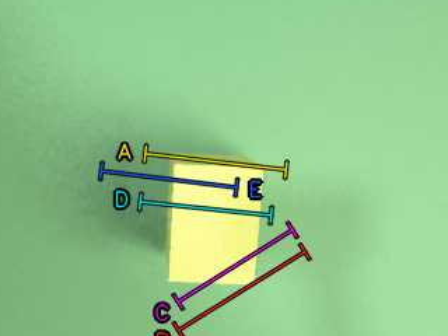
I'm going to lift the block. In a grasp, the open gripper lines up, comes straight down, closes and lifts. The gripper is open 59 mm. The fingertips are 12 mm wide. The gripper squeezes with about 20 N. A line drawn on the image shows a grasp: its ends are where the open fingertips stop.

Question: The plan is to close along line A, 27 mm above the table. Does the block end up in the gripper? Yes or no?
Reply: Yes
